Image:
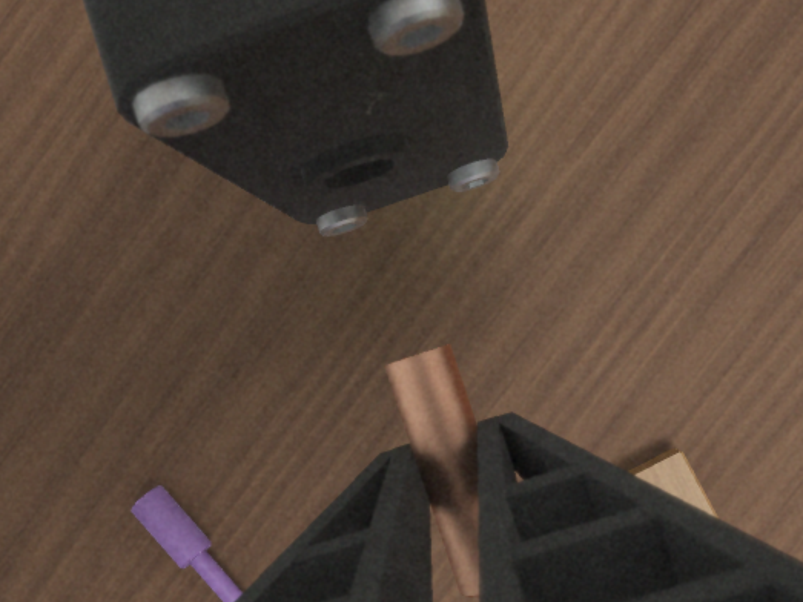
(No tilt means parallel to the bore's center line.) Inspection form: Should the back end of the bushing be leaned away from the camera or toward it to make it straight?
The back end should be leaned 3° toward the camera.
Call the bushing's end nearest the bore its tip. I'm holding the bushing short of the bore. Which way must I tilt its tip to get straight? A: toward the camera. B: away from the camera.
B
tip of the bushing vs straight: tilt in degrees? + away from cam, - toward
-3°
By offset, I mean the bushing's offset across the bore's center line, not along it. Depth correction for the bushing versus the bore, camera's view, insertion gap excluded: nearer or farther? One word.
nearer
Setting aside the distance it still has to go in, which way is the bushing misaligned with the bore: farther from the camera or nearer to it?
Farther
